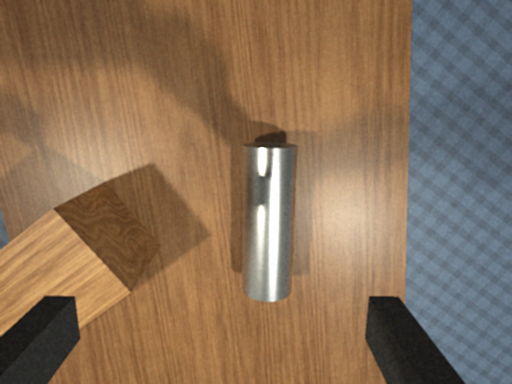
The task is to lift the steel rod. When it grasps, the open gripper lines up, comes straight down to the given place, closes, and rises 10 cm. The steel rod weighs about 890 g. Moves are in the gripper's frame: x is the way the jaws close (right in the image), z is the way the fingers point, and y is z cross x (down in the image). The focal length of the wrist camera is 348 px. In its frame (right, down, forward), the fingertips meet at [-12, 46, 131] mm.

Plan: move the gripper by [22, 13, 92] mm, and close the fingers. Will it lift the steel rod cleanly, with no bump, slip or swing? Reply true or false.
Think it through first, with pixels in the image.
Open fingertips: [185, 248] and [351, 249]
Their height above the table: 46 mm
Way in: clear.
Between the pads: nothing. They close 9 mm short of it.
Answer: false

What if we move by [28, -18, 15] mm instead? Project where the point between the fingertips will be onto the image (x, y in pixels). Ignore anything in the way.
[293, 253]

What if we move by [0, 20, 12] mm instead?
[226, 340]

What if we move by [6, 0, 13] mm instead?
[241, 296]

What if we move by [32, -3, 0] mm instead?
[309, 308]

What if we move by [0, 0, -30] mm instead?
[215, 375]

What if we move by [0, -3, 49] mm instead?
[230, 253]

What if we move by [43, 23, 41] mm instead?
[315, 308]
